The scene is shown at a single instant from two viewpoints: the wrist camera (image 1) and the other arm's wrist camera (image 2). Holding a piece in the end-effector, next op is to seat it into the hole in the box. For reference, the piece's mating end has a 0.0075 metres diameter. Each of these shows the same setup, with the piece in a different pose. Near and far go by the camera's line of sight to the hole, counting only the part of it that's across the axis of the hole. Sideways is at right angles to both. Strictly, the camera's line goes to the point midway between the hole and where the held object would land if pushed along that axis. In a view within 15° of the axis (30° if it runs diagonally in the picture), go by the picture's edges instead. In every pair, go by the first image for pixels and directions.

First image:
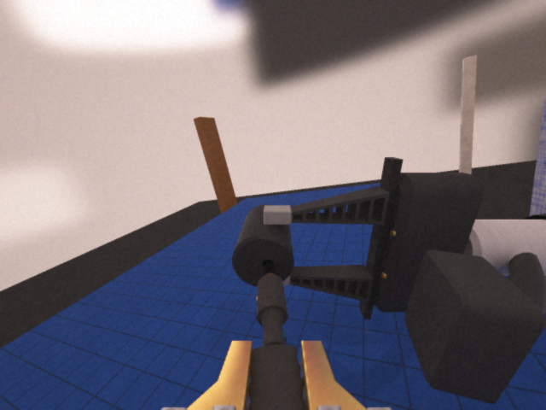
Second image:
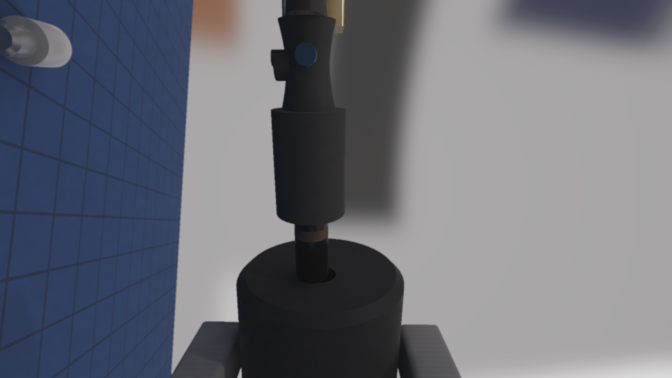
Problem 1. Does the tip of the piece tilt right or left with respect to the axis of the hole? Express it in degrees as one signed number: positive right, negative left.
-3.8
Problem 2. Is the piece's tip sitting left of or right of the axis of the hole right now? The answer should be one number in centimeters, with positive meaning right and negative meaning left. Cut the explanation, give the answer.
0.1
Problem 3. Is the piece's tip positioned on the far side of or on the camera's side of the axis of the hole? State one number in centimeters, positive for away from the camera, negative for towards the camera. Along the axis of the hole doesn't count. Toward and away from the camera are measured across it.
0.2

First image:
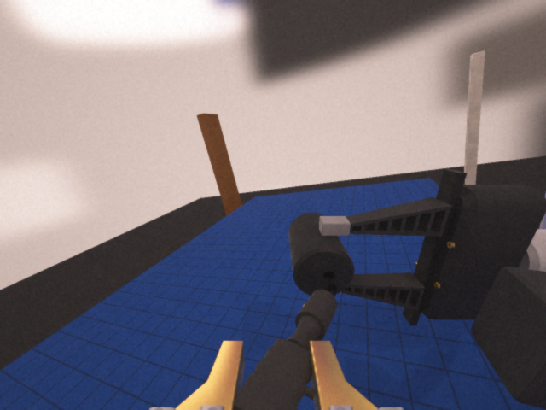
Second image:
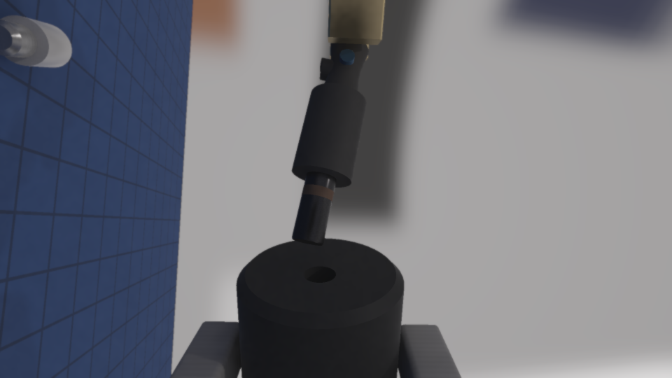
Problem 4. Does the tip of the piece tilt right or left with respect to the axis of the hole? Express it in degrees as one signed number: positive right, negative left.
24.2
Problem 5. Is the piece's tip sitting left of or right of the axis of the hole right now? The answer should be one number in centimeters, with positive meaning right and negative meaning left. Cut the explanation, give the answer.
-0.1
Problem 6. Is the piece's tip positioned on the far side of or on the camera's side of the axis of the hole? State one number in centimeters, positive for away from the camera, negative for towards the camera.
0.3

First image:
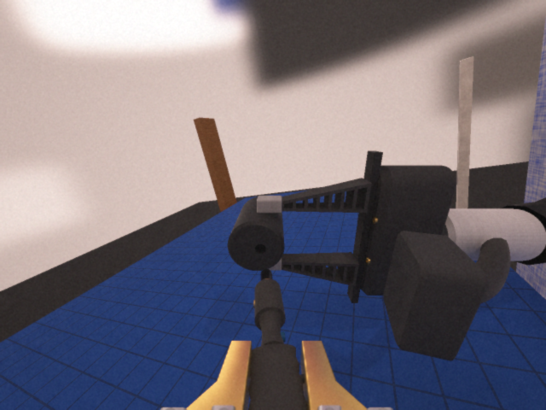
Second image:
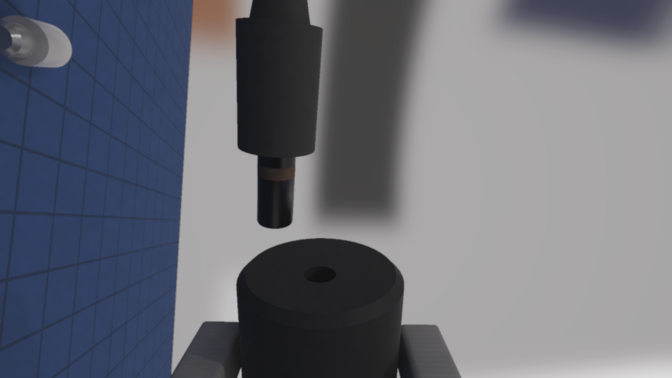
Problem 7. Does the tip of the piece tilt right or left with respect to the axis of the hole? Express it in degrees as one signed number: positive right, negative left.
-5.3
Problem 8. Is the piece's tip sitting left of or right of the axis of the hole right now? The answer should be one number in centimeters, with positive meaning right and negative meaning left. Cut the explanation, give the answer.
0.6
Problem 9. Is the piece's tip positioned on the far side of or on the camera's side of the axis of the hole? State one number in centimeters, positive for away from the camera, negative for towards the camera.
0.9

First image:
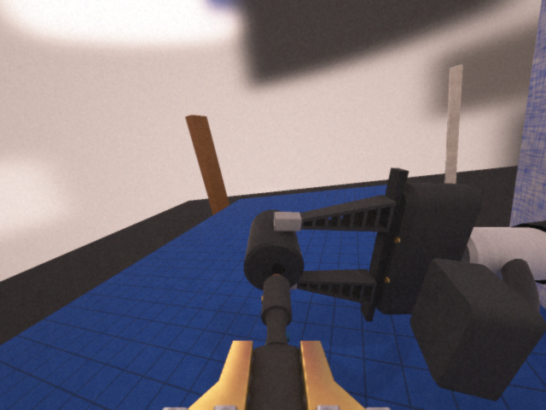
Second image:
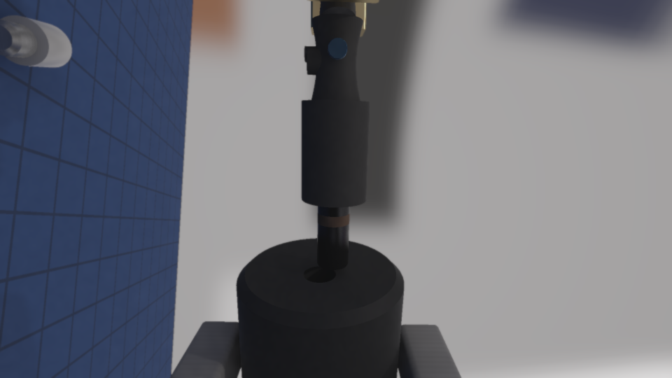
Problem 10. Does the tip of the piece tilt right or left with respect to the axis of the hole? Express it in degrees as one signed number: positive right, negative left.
2.1
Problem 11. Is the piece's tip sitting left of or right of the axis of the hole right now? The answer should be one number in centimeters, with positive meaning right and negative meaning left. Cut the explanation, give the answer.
-0.1
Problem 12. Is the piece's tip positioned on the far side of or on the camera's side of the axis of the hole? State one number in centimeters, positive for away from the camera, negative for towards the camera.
-0.3
